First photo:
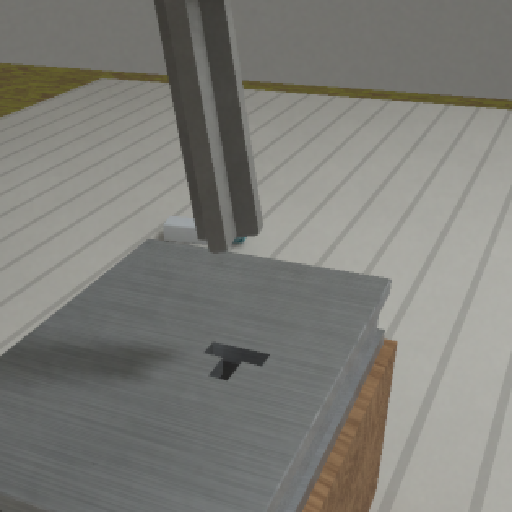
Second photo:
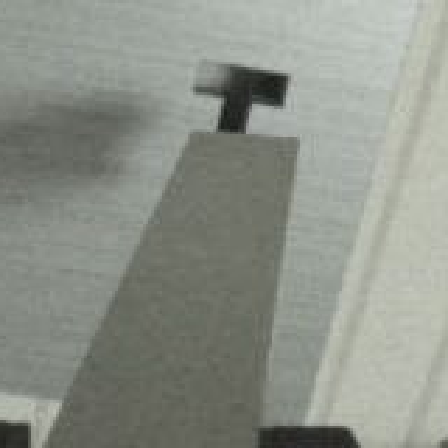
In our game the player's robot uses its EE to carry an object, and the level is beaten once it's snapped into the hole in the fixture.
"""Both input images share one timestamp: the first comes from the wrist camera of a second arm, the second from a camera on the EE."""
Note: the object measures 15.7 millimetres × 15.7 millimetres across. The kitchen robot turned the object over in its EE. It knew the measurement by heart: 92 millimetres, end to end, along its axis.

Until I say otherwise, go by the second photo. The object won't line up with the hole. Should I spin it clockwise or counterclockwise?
Spin it 9° clockwise.

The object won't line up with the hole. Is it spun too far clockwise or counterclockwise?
It's spun 9° too far counterclockwise.

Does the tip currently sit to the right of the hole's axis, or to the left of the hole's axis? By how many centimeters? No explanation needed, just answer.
0.1 cm left

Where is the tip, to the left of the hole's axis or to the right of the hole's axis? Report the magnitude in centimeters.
0.1 cm left

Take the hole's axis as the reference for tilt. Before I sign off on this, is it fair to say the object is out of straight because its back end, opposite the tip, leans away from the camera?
No

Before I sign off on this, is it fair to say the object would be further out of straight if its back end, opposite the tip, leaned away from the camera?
No

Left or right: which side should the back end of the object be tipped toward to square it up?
Right

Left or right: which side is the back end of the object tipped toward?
Left
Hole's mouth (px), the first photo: (229, 362)
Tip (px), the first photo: (226, 242)
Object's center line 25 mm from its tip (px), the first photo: (209, 142)
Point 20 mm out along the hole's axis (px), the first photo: (231, 295)
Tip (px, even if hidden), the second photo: (243, 181)
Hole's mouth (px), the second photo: (235, 110)
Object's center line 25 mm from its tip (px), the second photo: (224, 252)
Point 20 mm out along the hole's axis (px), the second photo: (245, 150)
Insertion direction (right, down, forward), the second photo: [0.01, -0.33, 0.94]
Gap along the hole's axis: 3.4 cm
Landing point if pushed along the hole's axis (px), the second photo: (227, 106)
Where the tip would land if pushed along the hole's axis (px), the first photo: (224, 360)

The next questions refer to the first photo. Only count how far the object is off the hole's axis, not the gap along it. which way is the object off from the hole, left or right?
left

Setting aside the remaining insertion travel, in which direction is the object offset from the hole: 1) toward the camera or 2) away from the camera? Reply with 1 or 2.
2

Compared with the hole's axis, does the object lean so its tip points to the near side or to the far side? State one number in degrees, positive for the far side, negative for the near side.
-4

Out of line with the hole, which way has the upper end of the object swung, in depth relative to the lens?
Away from the lens
